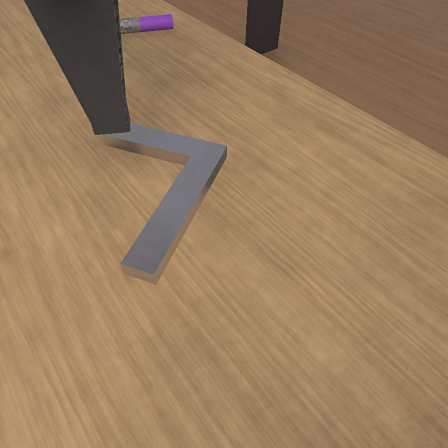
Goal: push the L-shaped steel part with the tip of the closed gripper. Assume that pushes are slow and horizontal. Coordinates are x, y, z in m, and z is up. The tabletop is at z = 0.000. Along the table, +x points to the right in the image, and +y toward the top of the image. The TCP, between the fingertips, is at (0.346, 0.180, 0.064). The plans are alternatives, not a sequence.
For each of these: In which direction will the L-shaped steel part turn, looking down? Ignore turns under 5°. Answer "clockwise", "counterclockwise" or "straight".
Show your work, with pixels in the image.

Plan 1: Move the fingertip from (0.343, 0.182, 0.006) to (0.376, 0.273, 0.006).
Center of mass: (169, 176)
Path: (127, 194) to (183, 120)
Looking along the push, its line passes 0.020 m left of the center of mass.
Pushing on the left turns it clockwise.
Answer: clockwise

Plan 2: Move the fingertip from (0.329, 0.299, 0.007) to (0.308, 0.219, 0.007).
Center of mass: (169, 176)
Path: (134, 102) to (89, 159)
Looking along the push, its line passes 0.066 m right of the center of mass.
Pushing on the right turns it counterclockwise.
Answer: counterclockwise
